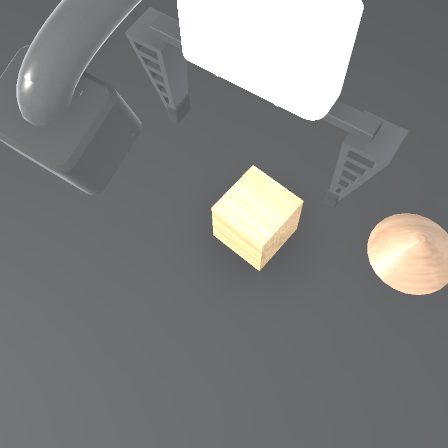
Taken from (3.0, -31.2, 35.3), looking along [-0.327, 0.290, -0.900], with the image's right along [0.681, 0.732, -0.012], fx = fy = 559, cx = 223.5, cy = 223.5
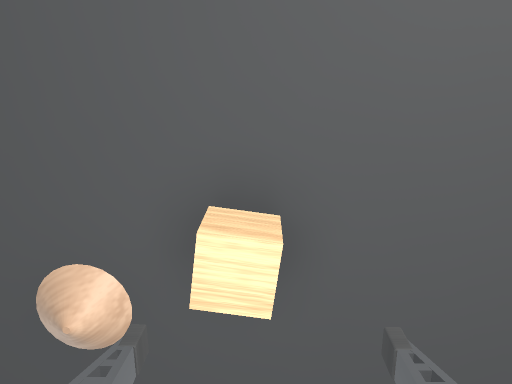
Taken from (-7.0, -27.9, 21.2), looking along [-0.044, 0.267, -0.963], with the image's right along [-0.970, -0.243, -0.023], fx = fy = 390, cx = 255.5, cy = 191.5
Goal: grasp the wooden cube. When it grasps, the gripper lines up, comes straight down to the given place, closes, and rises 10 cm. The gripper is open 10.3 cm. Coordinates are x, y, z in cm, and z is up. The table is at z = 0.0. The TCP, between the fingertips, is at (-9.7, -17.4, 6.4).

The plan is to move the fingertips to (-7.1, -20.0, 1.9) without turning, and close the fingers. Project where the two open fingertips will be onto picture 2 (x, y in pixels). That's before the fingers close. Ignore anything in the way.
(134, 233) and (327, 234)

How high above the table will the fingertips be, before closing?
1.9 cm

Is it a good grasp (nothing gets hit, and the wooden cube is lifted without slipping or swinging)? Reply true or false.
true

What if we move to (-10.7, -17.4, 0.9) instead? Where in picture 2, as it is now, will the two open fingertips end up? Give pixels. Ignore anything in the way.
(192, 281) and (370, 283)
